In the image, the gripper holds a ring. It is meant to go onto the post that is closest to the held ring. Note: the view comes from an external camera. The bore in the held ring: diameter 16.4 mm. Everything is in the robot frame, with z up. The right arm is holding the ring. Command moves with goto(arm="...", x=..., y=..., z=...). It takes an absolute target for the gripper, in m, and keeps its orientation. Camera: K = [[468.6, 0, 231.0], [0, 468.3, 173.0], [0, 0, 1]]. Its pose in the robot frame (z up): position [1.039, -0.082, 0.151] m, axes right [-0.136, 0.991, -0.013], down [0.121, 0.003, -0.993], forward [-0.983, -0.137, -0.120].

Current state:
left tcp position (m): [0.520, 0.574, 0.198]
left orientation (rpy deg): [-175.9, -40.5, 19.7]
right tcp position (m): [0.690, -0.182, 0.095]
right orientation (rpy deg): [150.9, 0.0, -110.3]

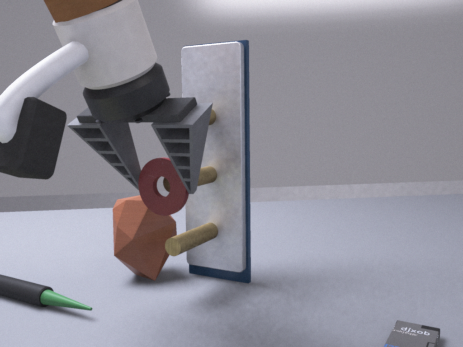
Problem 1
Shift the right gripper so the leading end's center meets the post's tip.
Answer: goto(arm="right", x=0.681, y=-0.180, z=0.096)
